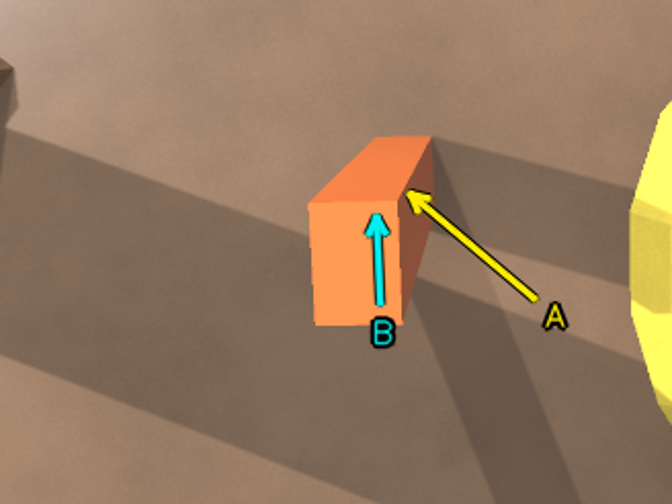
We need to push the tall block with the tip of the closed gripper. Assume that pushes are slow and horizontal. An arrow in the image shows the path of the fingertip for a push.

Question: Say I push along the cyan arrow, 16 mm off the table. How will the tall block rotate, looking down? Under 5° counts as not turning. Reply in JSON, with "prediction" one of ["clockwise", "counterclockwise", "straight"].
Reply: {"prediction": "clockwise"}
